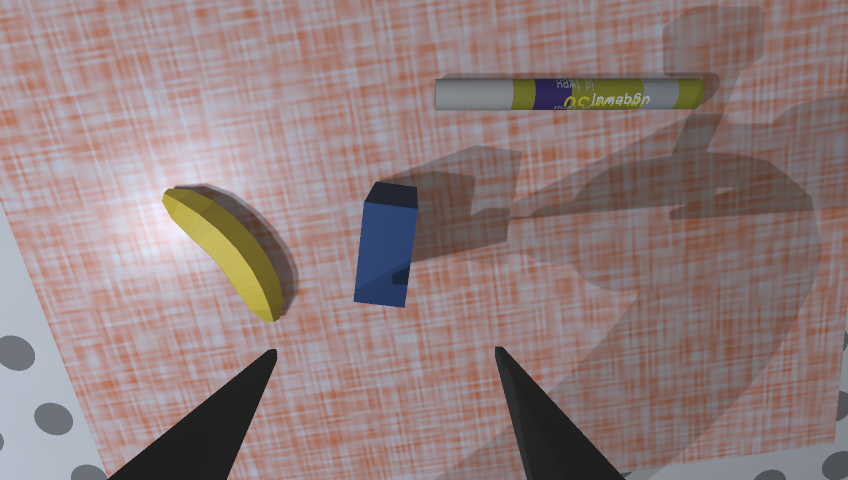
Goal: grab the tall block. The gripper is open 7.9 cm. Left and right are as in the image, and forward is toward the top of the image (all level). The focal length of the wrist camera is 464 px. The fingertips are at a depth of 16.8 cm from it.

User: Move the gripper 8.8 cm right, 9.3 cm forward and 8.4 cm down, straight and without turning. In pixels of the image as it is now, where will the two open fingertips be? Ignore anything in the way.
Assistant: [491, 94] and [650, 94]

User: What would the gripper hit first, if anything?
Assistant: Nothing

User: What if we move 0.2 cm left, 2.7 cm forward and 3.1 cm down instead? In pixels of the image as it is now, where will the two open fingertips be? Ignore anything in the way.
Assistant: [287, 256] and [479, 255]

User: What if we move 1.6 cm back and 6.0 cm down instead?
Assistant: [314, 322] and [473, 321]

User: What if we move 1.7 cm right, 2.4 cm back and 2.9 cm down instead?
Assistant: [339, 369] and [520, 367]
